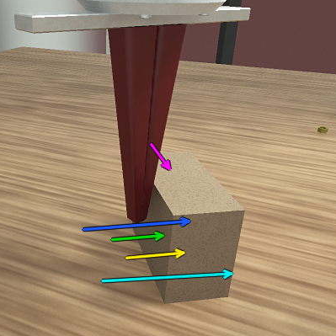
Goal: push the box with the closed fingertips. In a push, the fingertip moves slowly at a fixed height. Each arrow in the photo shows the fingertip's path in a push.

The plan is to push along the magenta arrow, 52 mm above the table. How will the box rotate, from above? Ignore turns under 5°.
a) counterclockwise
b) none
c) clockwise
b
